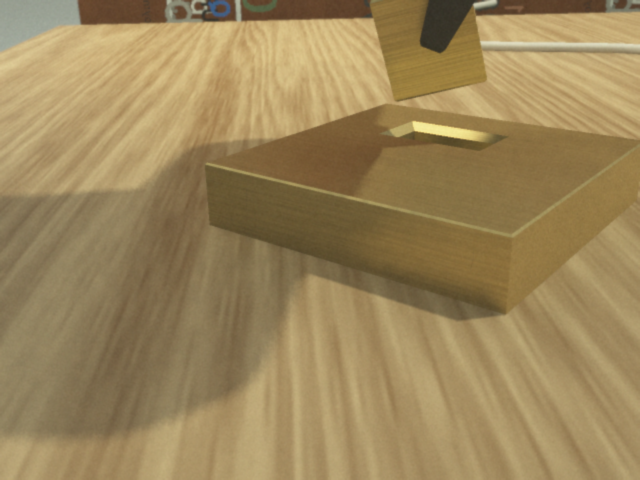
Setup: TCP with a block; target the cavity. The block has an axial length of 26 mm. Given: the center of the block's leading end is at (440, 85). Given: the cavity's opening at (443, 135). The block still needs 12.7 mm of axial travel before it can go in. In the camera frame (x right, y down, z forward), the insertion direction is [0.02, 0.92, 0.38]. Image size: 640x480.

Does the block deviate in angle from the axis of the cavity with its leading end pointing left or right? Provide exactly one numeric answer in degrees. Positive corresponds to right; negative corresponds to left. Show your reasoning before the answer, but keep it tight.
Leading end at (440, 85)
20 mm back along its center line: (423, 8)
If it were straight, that would be at (444, 3)
The difference has a component of 20.3 px left
At about 4.13 px/mm, that's 20.3 / 4.13 = 4.9 mm
Its upper end leans asin(4.9 / 20) = 14° that way, so its leading end points right
So: 14

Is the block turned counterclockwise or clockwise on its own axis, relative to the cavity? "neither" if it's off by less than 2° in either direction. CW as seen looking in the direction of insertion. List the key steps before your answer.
Across its leading end, its midline runs from (398, 95) to (483, 75)
Matched to the cavity, that would run from (404, 86) to (479, 84)
So it's rolled about 29° counterclockwise
So: counterclockwise

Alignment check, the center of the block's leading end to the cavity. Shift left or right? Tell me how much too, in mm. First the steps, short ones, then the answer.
Leading end at (440, 85), cavity at (443, 135)
Gap along the axis ≈ 12.7 mm
Pushed straight in, it lands at (438, 134)
Its miss has a component of 4.9 px left
Scale that way ≈ 3.87 px/mm
Offset = 4.9 / 3.87 = 1.3 mm
So: right, 1.3 mm

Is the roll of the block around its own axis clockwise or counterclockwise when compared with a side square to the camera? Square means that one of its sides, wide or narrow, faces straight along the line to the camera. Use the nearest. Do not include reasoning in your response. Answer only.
clockwise

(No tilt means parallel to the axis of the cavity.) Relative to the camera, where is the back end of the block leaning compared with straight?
Toward the camera

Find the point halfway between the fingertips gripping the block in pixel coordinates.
(431, 43)

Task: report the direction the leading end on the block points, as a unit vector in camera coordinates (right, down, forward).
[0.28, 0.84, 0.47]

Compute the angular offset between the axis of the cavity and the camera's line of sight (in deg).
75°

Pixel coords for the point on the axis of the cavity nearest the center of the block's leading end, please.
(445, 86)
